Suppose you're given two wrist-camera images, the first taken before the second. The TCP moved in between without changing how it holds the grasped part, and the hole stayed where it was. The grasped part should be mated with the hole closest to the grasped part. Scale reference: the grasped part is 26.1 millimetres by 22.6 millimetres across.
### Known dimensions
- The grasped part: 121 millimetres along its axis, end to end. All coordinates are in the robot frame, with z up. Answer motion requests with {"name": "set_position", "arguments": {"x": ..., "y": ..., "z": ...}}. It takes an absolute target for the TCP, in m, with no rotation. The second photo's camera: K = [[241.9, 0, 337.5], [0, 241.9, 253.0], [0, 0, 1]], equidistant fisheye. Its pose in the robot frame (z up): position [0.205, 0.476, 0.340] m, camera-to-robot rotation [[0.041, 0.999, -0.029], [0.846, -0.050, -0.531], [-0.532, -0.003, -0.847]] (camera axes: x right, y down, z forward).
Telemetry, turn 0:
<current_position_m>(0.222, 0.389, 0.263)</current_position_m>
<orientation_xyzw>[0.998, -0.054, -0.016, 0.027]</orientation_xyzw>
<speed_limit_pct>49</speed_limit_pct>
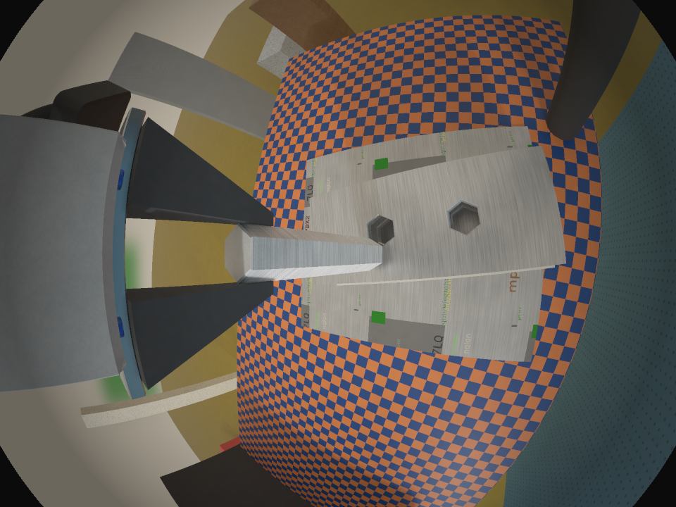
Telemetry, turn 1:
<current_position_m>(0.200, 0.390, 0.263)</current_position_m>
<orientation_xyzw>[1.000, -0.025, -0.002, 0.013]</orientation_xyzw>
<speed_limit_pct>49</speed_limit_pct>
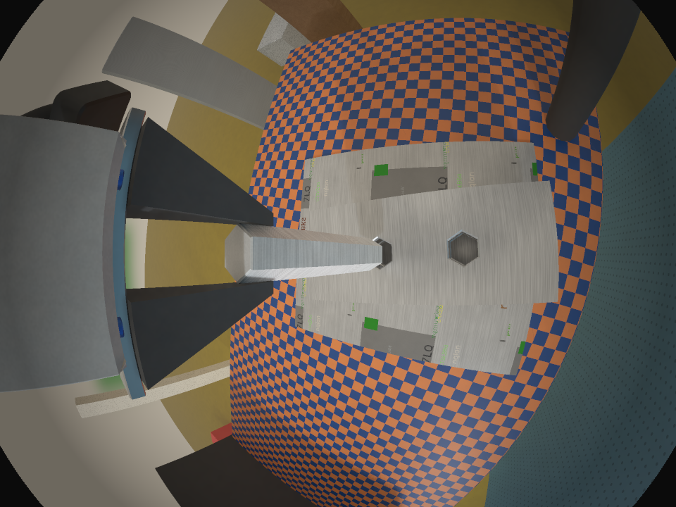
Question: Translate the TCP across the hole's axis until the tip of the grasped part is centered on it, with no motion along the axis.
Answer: {"name": "set_position", "arguments": {"x": 0.199, "y": 0.393, "z": 0.263}}
